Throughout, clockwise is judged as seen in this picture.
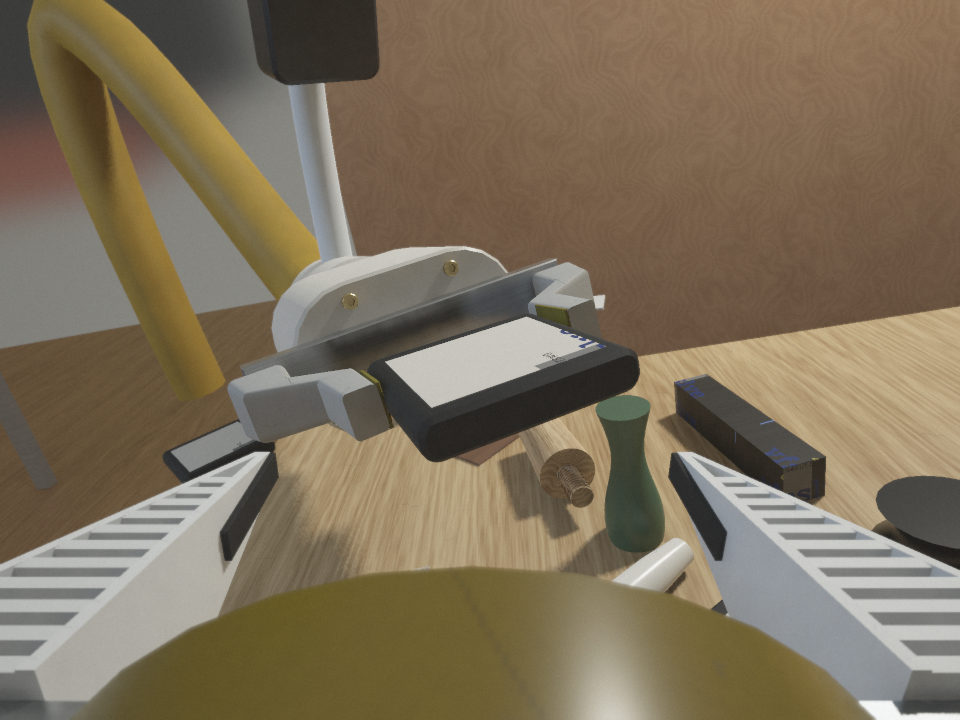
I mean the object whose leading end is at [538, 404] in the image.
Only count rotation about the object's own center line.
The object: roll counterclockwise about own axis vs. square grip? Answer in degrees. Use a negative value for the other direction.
-2
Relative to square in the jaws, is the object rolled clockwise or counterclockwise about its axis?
Clockwise
